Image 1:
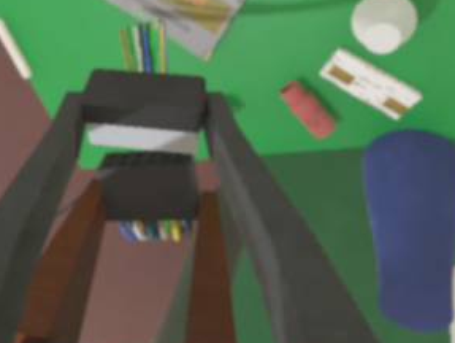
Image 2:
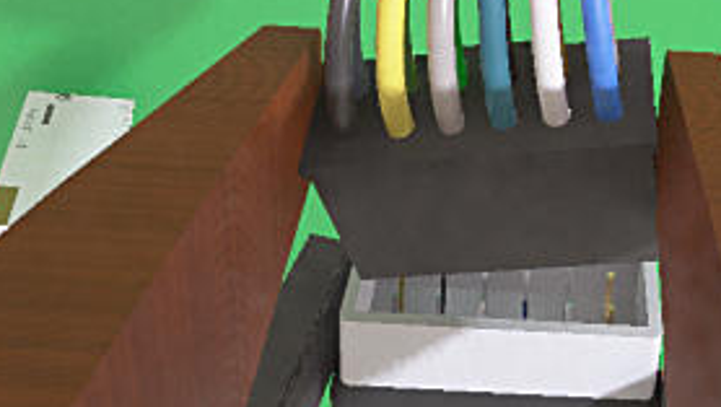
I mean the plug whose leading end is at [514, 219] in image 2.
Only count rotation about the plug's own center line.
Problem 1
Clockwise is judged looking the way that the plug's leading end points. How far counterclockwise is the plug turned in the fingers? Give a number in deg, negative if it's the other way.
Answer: 2
